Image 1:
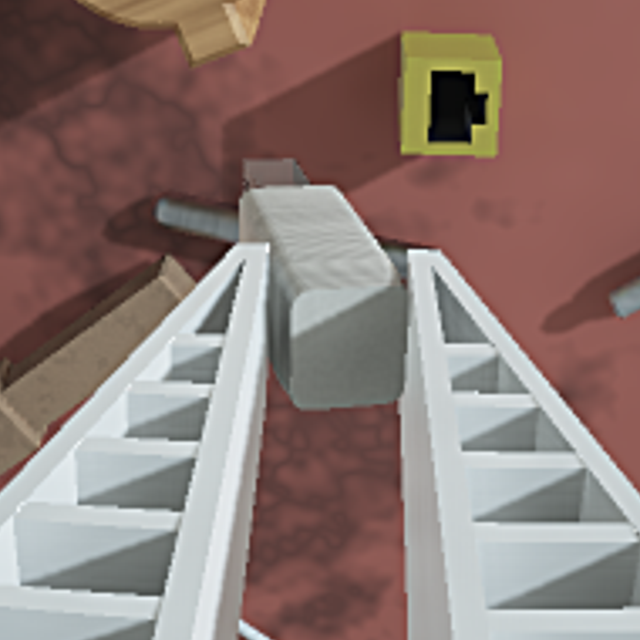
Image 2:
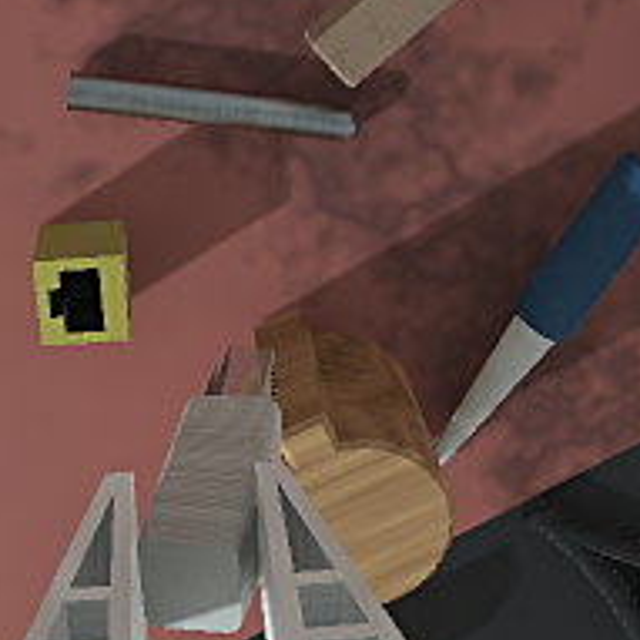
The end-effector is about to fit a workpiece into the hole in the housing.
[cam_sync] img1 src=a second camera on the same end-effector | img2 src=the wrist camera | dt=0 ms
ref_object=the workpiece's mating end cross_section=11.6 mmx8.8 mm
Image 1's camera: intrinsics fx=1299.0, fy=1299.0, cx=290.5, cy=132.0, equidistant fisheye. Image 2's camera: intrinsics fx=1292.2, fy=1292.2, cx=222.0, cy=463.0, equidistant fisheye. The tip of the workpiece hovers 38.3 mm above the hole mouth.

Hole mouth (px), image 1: (451, 107)
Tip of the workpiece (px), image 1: (268, 201)
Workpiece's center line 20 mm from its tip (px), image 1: (297, 253)
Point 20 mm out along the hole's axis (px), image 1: (461, 147)
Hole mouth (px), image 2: (81, 301)
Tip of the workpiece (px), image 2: (253, 381)
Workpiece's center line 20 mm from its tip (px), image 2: (229, 458)
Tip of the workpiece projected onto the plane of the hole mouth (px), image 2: (236, 277)
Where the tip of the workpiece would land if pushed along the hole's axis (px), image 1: (283, 115)

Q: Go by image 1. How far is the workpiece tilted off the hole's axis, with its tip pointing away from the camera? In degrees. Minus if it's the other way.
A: +2

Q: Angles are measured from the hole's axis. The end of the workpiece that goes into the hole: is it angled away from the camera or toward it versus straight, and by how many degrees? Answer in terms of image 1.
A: Away from the camera, 2°

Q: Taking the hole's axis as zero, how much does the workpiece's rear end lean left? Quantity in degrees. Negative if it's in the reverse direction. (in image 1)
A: -14

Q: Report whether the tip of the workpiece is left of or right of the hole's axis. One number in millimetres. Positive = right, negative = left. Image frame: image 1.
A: -26.9

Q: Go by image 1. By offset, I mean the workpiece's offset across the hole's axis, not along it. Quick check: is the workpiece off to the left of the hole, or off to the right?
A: It's off to the left.

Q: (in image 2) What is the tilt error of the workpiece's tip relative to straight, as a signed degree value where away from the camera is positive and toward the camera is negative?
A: -3°

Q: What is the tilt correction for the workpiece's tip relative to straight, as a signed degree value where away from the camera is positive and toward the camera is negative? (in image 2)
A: +3°
